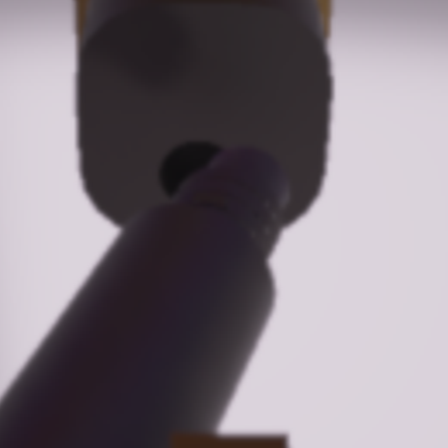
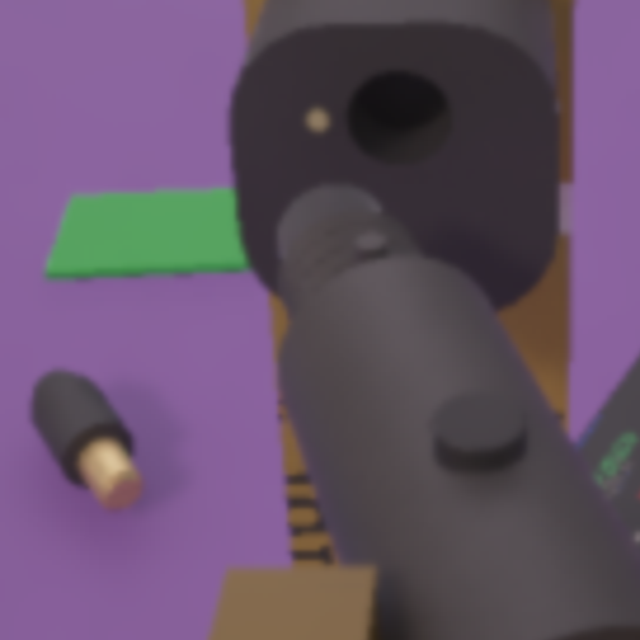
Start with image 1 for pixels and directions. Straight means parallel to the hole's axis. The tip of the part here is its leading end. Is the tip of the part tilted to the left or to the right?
The tip is tilted to the right.

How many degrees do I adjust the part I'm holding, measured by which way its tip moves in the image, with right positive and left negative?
-18°

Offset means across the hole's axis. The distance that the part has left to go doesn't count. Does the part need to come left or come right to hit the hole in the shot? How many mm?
Left, 6.5 mm

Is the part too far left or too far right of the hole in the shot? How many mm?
Right, 6.5 mm

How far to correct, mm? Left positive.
6.5 mm

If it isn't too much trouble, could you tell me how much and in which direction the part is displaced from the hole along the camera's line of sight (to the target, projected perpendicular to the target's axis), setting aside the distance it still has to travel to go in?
5.8 mm toward the camera

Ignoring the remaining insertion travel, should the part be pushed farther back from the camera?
Yes.
